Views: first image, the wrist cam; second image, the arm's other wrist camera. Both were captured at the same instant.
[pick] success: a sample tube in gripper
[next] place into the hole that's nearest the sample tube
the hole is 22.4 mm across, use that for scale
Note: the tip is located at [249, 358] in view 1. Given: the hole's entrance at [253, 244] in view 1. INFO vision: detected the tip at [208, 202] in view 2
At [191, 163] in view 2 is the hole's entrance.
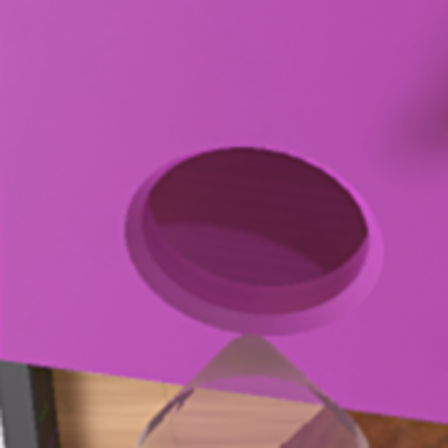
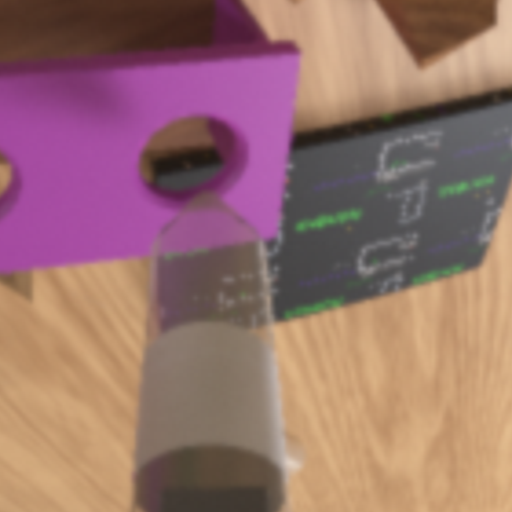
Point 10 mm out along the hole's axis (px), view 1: [240, 321]
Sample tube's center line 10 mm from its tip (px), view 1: [250, 424]
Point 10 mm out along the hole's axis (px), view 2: [204, 192]
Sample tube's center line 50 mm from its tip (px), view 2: [209, 382]
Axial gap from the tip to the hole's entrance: 14.8 mm
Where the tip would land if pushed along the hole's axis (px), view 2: [188, 158]
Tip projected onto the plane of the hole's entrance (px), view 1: [268, 240]
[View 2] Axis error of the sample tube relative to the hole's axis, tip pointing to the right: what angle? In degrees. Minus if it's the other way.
13
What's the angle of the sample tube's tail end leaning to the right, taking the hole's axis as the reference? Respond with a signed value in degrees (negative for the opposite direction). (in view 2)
-13
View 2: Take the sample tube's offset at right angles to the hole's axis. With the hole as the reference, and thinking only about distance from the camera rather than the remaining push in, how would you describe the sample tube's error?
Closer to the camera than the target
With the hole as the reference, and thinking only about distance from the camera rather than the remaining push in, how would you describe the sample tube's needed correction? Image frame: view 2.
Further from the camera
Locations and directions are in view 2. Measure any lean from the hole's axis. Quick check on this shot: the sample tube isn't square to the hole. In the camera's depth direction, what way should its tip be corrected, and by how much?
Toward the camera, 12°
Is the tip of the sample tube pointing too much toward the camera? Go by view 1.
No
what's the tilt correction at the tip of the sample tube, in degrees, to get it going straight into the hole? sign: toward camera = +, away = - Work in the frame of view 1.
+16°
